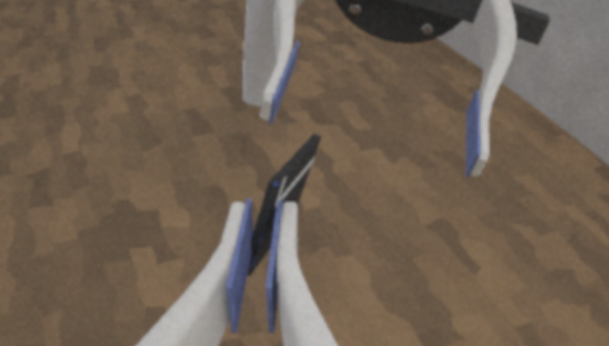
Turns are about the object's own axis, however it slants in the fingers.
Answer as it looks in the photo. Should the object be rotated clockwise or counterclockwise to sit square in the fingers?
Counterclockwise

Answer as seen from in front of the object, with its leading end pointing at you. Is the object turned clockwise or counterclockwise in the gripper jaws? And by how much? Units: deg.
18° counterclockwise

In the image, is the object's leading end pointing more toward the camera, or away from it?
Away
